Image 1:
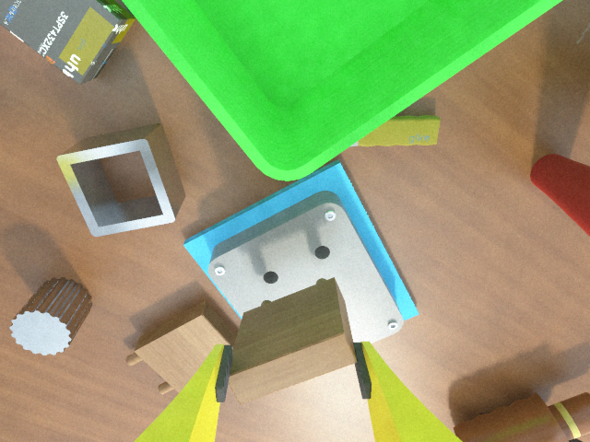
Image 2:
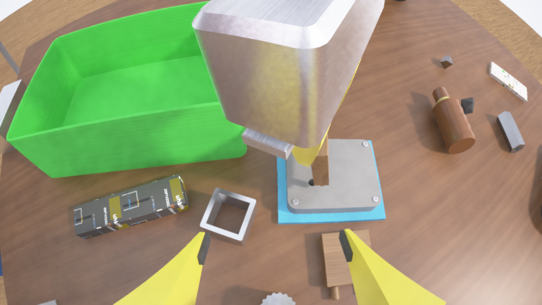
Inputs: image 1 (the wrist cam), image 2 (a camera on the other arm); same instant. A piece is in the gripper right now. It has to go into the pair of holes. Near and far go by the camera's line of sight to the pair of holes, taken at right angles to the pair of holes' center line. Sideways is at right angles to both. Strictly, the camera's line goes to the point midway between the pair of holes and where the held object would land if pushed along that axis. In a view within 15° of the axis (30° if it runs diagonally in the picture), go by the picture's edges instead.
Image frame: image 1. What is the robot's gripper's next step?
Tilt the piece's back end 3° to the right and 12° further from the camera, pivoting on its tip. Turn it 5° anticlockwise, as seen from its back end. Move the piece 2 mm to the right and 8 mm nearer to the camera. Then guide it straight in.
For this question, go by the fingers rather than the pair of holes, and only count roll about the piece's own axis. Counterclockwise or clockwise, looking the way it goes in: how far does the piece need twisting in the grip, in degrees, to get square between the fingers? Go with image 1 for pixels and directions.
clockwise, 23 degrees
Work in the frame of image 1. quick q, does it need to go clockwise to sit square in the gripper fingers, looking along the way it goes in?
yes
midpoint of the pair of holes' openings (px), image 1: (296, 265)
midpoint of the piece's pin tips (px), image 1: (294, 294)
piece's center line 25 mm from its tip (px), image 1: (292, 325)
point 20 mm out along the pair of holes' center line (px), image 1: (298, 294)
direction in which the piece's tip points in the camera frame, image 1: [0.03, -0.26, 0.96]
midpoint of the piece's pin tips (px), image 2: (322, 169)
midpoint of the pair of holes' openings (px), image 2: (311, 168)
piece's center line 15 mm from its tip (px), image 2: (321, 159)
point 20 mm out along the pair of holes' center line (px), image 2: (314, 155)
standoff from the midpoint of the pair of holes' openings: 8 mm
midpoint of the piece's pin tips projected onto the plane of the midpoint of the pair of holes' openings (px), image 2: (320, 174)
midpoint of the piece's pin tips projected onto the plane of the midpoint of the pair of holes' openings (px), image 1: (293, 282)
